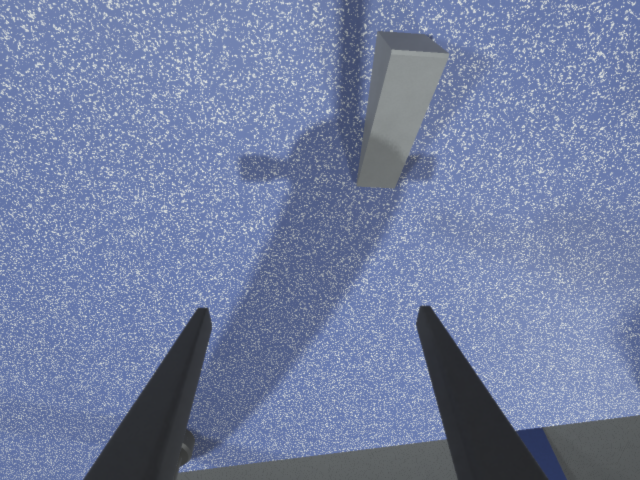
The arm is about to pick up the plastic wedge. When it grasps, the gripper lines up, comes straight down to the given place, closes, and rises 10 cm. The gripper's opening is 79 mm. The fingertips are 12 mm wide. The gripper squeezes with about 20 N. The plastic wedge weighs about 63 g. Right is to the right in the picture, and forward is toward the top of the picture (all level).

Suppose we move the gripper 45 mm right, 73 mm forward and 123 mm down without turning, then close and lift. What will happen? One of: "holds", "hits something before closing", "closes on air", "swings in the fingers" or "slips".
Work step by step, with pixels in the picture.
Open fingertips: [323, 41] and [474, 41]
Their height above the table: 20 mm
Way in: clear.
The fingers overlap it by 30 mm from their tips.
Width at the pads: 26 mm
Once gripped, the pads press on it head-on.
Weight: about 63 g
Center of mass: [395, 103], 33 mm horizontally from the middle of where it's gripped
The pads can hold that.
Answer: holds

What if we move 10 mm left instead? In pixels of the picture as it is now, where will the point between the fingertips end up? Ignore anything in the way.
[287, 315]

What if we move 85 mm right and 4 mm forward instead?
[538, 305]

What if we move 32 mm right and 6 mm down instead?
[394, 303]

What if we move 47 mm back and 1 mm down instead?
[315, 383]

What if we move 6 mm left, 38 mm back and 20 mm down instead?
[303, 338]

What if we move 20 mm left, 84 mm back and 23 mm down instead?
[279, 388]

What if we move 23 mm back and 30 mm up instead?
[315, 424]

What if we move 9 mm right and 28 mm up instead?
[342, 381]
